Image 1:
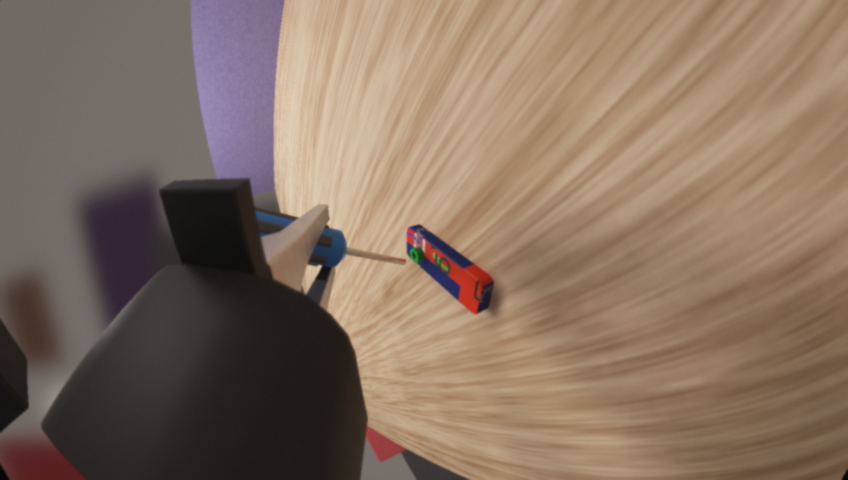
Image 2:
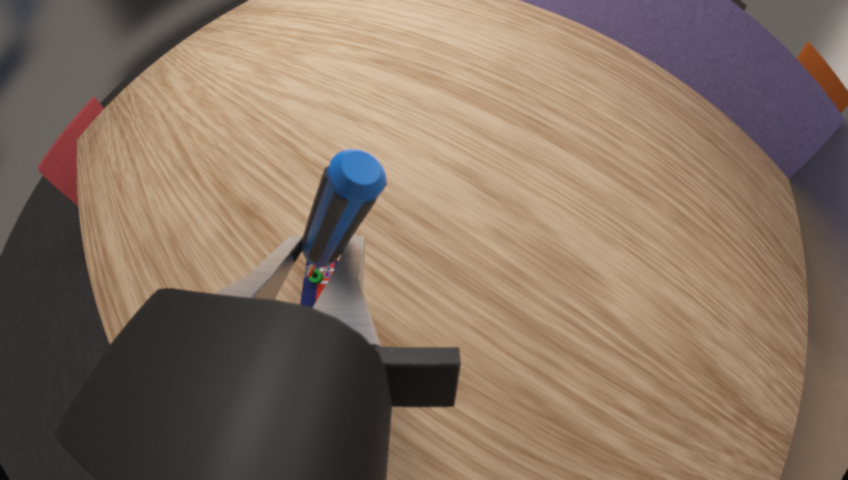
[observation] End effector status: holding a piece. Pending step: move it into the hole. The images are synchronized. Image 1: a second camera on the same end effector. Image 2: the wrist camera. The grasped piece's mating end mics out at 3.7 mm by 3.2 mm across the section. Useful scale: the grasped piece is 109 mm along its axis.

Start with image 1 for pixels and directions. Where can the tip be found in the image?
(404, 262)

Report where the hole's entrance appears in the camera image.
(414, 255)

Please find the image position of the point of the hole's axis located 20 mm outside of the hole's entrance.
(382, 265)

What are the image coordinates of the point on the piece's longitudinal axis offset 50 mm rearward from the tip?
(322, 245)

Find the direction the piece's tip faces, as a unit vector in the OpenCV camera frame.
[0.70, 0.21, 0.68]

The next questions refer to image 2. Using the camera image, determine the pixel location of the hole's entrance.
(314, 275)

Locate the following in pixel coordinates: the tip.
(309, 274)

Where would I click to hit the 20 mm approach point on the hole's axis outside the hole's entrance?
(303, 263)

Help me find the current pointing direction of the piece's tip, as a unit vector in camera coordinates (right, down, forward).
[-0.47, 0.40, 0.79]

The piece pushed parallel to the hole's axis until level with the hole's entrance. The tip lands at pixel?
(313, 278)

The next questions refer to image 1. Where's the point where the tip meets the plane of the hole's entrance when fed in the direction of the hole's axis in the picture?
(415, 258)

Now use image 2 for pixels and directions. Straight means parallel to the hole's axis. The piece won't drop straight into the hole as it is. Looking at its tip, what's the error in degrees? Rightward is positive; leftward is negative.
-27.8°

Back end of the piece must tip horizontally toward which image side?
Left

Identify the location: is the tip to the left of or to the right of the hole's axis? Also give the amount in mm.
left, 1 mm

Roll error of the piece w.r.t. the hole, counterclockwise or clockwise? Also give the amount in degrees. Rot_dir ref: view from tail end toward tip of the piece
Hard to tell from this view: somewhere between 28.0° clockwise and 15.0° counterclockwise. A closer look or another angle would help.
